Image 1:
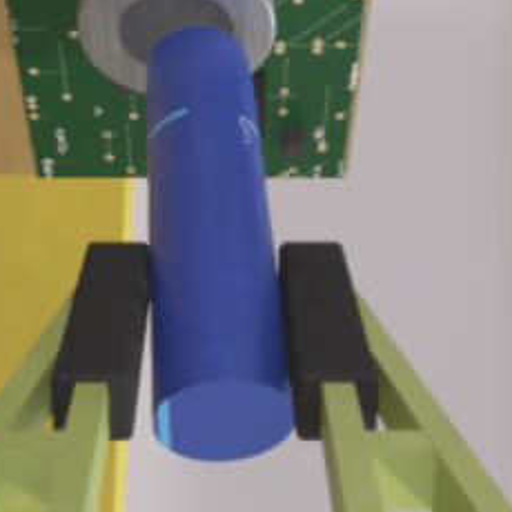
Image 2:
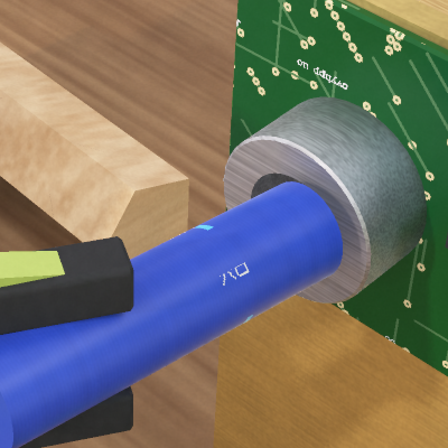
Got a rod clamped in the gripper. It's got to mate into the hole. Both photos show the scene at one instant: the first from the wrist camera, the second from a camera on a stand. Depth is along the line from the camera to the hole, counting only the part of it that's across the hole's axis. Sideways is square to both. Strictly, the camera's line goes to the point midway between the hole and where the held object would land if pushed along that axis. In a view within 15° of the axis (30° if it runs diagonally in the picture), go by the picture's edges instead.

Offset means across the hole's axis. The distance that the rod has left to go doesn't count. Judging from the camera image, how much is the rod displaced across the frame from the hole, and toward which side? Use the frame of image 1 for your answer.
3.1 mm toward the right

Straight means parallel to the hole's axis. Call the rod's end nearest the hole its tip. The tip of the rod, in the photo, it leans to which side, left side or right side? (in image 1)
left

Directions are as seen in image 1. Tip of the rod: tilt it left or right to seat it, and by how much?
Right by 3.2°

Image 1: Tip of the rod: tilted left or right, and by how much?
Left by 3.2°

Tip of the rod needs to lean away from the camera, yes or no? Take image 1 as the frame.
No

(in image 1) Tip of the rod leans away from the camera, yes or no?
Yes

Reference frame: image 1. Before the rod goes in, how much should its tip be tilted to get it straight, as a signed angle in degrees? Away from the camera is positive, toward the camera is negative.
-6.1°

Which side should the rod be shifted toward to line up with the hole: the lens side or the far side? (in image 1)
the lens side

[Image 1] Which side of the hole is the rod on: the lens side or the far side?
the far side

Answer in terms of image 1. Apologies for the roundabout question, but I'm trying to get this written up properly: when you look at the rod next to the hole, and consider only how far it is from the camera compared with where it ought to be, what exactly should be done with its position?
Move it closer to the camera
